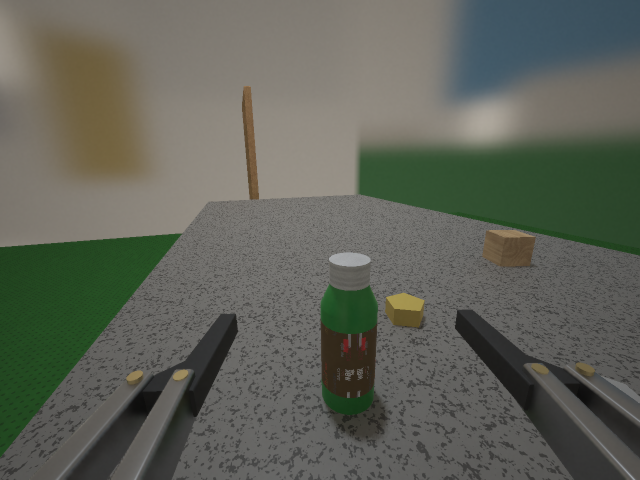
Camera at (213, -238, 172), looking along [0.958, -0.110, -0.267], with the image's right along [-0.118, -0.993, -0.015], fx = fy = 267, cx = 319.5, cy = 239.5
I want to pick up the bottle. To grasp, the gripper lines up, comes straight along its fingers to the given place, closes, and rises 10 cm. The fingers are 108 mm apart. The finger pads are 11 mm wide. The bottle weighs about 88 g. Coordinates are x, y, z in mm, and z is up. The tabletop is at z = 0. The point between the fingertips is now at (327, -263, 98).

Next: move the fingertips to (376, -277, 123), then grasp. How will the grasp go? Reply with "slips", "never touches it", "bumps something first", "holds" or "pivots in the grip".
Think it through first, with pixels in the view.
Open fingertips: (268, 245) and (433, 242)
Their height above the table: 123 mm
Way in: clear.
Between the pads: nothing. They close 7 mm to the side of it.
Answer: never touches it

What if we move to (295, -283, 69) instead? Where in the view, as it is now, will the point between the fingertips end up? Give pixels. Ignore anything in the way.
(408, 421)

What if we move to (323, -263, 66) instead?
(347, 380)
